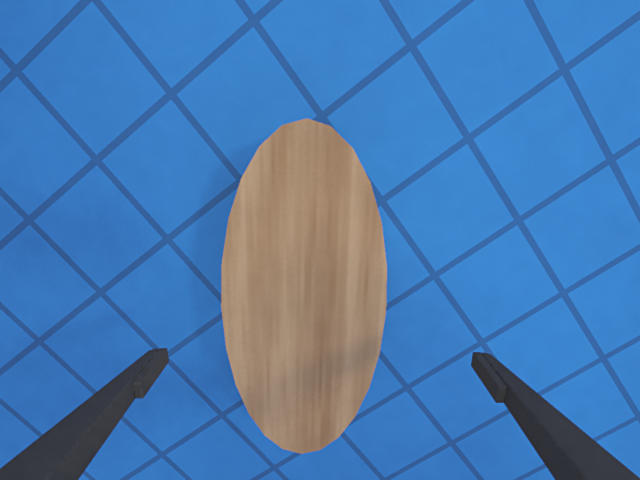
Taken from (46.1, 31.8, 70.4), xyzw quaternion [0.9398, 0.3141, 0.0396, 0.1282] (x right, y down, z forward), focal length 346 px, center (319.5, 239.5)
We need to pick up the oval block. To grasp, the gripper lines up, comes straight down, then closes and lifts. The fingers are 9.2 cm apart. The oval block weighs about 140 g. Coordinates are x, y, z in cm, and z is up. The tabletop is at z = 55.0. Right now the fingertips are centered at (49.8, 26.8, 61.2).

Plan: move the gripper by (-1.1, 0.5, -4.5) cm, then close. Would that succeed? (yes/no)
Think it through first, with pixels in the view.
Open fingertips: (197, 269) and (415, 272)
Their height above the table: 1.7 cm
Way in: clear.
The fingers overlap it by 1.8 cm from their tips.
Width at the pads: 6.0 cm
Once gripped, the pads press on it head-on.
Weight: about 140 g
Center of mass: (305, 290), 0.9 cm horizontally from the middle of where it's gripped
The pads can hold that.
Answer: yes
